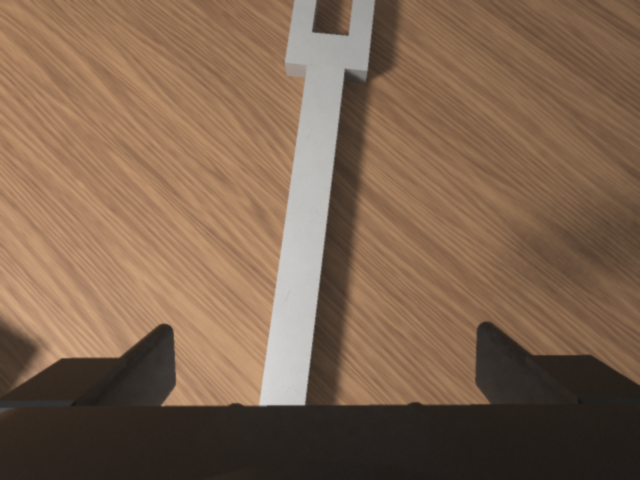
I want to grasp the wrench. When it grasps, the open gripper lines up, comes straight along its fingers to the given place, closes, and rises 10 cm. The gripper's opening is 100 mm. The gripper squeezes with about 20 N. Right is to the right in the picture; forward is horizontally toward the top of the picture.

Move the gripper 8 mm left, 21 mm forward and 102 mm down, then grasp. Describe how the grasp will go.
It swings in the fingers, since they grip too far from its center of mass.
